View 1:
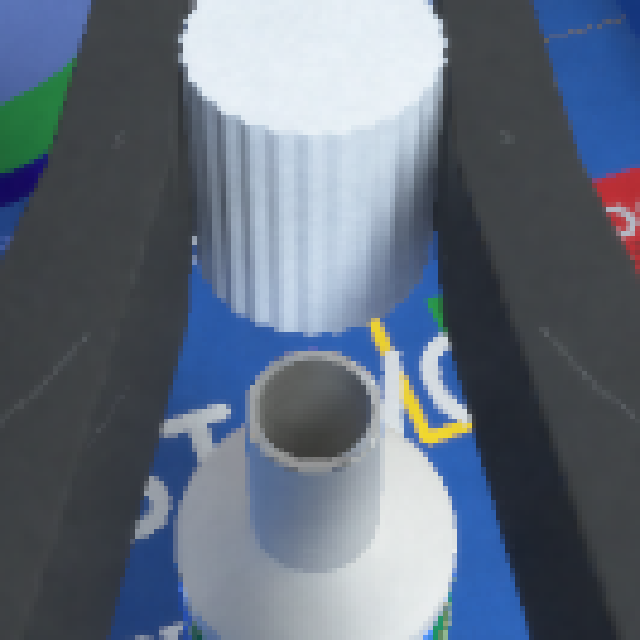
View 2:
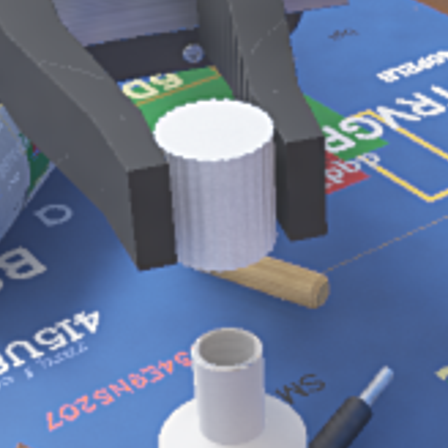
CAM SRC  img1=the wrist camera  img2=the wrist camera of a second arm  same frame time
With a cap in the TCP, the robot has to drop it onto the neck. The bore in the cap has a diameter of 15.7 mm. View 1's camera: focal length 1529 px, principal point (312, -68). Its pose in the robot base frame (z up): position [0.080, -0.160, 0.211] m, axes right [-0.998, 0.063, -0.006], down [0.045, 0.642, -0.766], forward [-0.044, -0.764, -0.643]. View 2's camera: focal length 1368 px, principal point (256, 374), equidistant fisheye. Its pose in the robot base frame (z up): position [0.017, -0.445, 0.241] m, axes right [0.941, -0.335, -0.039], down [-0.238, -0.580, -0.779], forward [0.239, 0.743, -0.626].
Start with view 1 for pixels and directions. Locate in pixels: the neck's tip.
(314, 408)

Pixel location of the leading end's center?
(313, 238)

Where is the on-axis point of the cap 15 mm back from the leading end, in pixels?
(312, 113)

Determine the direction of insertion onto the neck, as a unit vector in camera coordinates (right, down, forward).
[0.01, 0.77, 0.64]

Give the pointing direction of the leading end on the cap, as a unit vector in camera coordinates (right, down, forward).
[0.00, 0.79, 0.62]

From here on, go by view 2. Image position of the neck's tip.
(226, 348)

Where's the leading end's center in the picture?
(220, 238)

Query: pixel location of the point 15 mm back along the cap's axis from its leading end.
(215, 168)

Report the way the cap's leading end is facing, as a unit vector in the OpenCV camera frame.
[0.03, 0.76, 0.65]

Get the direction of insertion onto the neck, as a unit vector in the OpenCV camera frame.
[0.04, 0.78, 0.63]

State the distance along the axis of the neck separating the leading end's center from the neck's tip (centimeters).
2.55

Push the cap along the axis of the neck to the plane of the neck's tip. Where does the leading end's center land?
(227, 349)

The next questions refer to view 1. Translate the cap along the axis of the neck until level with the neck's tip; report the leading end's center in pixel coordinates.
(314, 405)

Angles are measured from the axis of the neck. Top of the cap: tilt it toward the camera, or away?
Toward

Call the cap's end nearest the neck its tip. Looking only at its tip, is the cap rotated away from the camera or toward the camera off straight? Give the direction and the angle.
Toward the camera, 2°
